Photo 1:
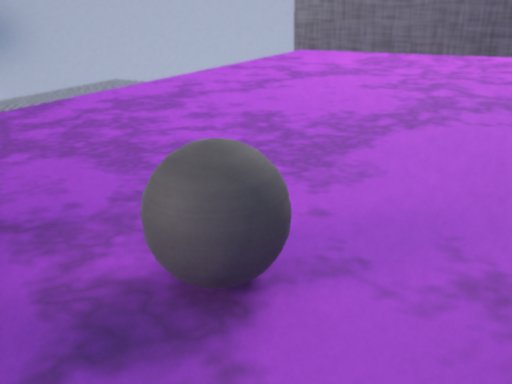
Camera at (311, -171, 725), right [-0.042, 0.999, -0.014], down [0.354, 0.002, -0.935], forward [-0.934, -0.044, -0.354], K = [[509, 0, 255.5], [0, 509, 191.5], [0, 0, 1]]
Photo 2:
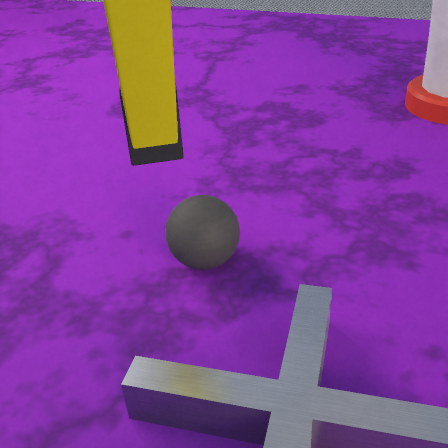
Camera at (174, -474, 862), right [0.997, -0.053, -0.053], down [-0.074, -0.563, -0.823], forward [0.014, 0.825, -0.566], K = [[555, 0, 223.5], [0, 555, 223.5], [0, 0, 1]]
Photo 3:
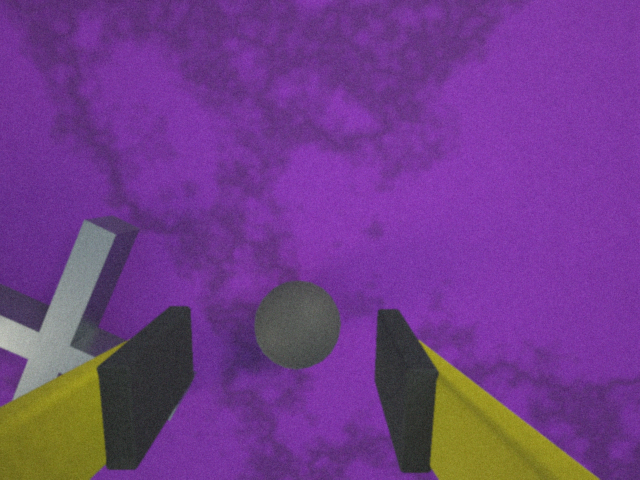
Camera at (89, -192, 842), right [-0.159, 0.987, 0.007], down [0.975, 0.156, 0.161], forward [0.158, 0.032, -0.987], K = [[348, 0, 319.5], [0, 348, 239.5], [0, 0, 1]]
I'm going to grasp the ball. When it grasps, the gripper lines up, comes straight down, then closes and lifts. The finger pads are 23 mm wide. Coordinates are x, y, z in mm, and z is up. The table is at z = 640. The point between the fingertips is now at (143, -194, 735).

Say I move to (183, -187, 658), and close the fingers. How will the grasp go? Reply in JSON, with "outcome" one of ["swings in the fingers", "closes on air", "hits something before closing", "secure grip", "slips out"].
{"outcome": "secure grip"}

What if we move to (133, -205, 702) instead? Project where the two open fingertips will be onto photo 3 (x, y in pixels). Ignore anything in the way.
(198, 283) and (342, 285)

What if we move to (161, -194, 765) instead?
(143, 465) and (381, 468)

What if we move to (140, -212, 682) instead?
(195, 282) and (321, 284)

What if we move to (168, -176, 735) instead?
(239, 421) and (414, 423)

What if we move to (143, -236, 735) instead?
(64, 324) and (249, 327)

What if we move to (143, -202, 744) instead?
(158, 353) and (356, 355)

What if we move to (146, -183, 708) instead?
(243, 325) and (391, 327)

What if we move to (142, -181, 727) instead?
(239, 338) and (409, 340)
